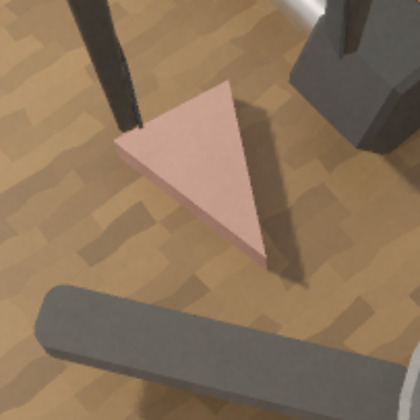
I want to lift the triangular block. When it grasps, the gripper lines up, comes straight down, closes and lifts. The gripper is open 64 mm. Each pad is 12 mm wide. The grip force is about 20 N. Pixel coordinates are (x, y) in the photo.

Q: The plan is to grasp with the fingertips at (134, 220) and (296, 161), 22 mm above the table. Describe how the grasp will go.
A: A finger catches its edge, and pushes it aside.
